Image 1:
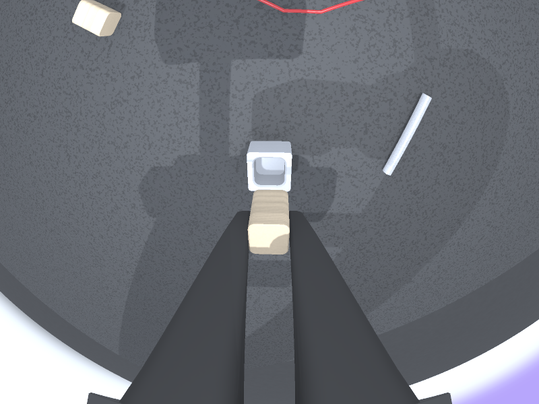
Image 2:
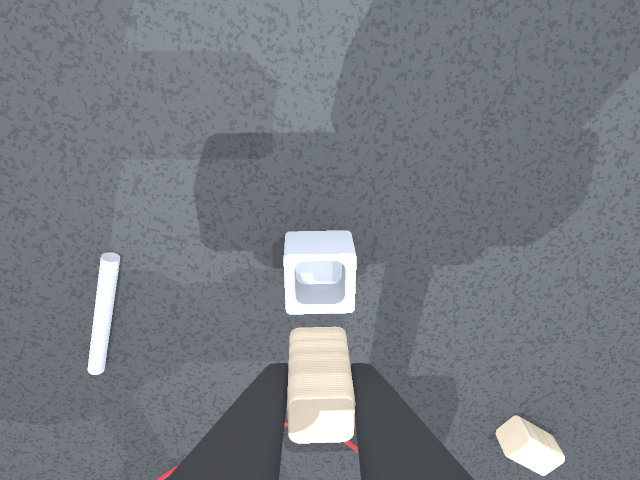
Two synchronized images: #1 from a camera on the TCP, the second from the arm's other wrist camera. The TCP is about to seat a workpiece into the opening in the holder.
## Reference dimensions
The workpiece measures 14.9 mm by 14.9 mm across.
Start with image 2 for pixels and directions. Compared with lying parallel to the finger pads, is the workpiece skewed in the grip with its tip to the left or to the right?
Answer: left
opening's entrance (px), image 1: [269, 172]
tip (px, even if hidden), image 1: [270, 203]
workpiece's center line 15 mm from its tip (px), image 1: [269, 225]
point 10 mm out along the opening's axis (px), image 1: [268, 181]
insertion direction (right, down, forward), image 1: [0.04, -0.56, 0.83]
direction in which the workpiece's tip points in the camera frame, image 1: [0.04, -0.56, 0.83]
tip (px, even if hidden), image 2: [317, 347]
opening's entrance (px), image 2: [320, 285]
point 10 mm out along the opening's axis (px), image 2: [321, 302]
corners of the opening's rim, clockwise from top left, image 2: [294, 263], [346, 262], [344, 305], [295, 306]
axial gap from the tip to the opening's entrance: 30.0 mm
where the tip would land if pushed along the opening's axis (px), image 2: [315, 286]
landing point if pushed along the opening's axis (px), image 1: [272, 171]
